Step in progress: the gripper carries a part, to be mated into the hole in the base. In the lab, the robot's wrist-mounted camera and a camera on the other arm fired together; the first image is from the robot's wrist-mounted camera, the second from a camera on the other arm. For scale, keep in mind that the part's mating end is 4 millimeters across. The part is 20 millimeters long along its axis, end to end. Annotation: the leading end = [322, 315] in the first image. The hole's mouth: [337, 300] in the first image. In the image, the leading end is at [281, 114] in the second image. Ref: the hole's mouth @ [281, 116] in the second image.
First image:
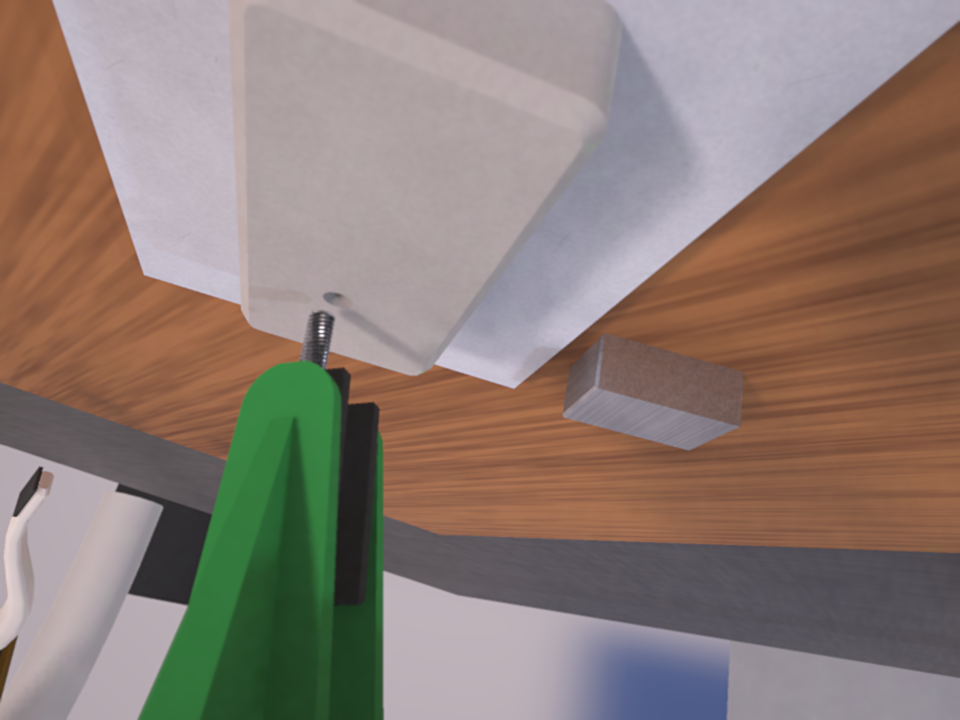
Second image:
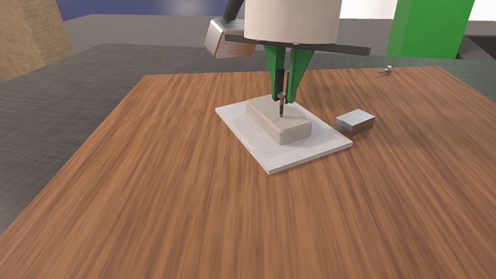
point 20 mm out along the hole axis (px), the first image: [297, 425]
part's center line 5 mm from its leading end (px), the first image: [316, 345]
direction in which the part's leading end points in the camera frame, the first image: [0.07, -0.90, 0.43]
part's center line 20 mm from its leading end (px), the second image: [282, 93]
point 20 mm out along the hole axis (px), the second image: [282, 96]
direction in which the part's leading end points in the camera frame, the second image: [-0.03, 0.89, 0.45]
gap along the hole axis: 3 mm
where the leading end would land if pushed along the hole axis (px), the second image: [280, 117]
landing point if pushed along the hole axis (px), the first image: [327, 299]
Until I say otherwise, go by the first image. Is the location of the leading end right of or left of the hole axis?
left
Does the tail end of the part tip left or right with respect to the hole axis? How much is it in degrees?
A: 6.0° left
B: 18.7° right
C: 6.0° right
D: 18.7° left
C
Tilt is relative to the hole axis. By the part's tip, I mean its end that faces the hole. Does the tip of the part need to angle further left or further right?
Further right
